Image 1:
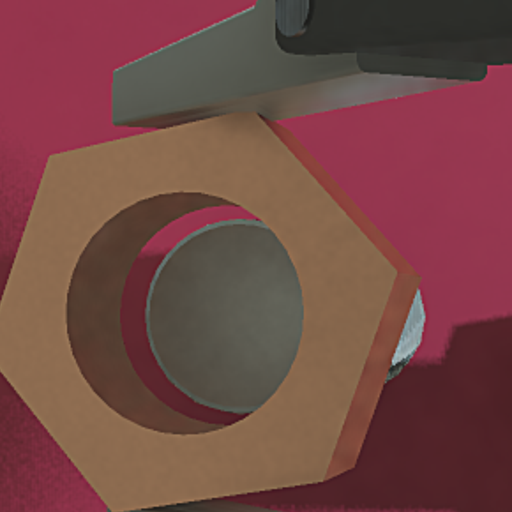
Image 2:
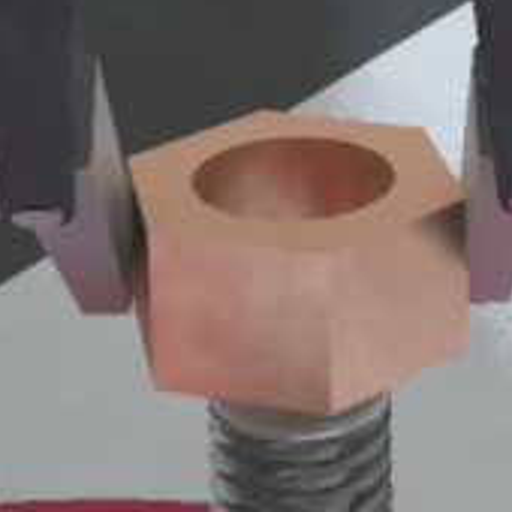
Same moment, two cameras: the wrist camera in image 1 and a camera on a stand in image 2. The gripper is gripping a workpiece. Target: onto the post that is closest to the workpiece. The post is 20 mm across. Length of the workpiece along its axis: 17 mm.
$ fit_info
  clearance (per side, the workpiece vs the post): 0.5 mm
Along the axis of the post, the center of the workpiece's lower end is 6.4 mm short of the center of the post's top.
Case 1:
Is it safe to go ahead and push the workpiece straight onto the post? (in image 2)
Yes. It's lined up and straight, so slide it straight on.
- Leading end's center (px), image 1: (225, 315)
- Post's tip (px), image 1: (238, 315)
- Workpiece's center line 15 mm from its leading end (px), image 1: (187, 313)
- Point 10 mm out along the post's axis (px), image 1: (214, 314)
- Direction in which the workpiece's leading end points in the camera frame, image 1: [0.38, 0.03, 0.93]
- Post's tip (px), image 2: (298, 383)
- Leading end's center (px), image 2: (297, 328)
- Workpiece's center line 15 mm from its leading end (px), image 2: (294, 195)
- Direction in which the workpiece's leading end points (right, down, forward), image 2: [0.01, 0.97, 0.24]
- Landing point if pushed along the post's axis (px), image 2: (298, 384)
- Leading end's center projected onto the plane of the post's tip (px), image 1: (240, 315)
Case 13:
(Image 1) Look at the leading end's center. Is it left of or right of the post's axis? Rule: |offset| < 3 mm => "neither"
neither
